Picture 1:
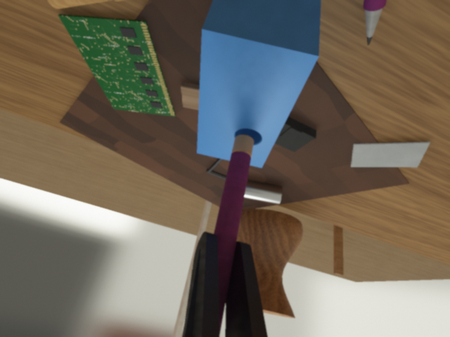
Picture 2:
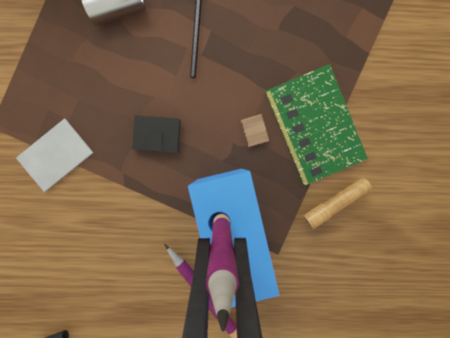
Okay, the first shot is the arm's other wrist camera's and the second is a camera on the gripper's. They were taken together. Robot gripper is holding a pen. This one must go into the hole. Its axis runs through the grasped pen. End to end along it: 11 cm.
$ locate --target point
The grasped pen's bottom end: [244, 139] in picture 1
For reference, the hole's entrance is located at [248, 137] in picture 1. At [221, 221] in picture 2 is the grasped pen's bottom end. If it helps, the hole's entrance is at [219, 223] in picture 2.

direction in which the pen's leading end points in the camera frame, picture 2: [-0.02, -0.02, 1.00]
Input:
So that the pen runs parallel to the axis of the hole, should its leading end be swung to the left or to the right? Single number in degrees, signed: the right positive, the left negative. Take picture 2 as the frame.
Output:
0
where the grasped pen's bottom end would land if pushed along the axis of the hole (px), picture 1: [244, 137]
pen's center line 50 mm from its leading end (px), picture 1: [226, 232]
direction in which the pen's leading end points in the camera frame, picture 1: [0.19, -0.86, 0.47]
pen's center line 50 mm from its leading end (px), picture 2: [221, 246]
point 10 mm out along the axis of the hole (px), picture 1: [245, 153]
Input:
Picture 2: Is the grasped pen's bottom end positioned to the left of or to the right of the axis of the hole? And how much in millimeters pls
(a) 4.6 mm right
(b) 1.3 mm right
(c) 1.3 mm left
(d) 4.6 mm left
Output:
b
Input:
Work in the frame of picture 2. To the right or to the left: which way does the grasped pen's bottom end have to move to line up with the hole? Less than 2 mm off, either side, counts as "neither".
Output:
neither
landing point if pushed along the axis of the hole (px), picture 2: [221, 221]
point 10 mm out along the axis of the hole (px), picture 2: [219, 226]
